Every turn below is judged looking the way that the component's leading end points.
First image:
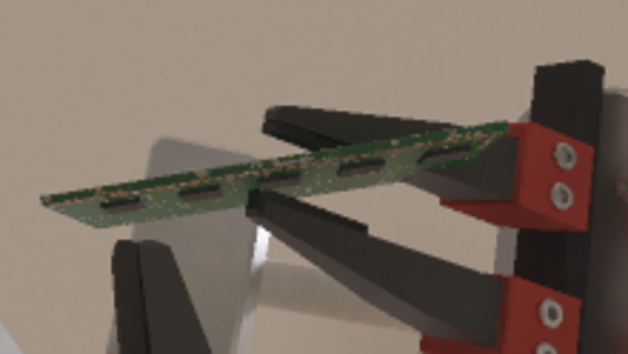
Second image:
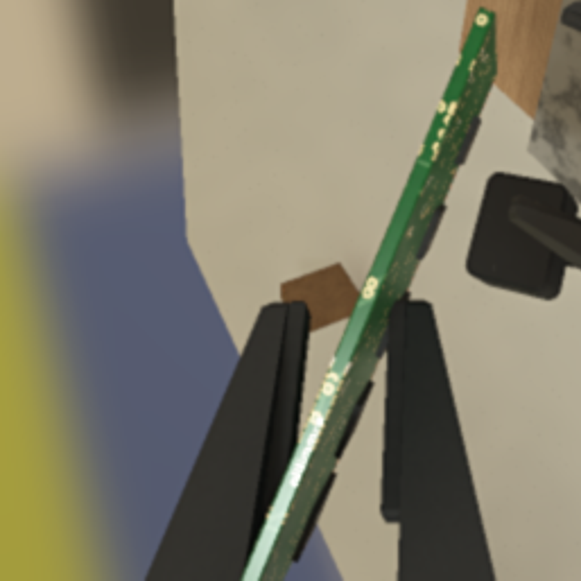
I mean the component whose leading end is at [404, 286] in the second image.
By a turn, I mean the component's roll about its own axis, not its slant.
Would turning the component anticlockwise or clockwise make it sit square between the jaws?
Anticlockwise
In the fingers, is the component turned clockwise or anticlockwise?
Clockwise
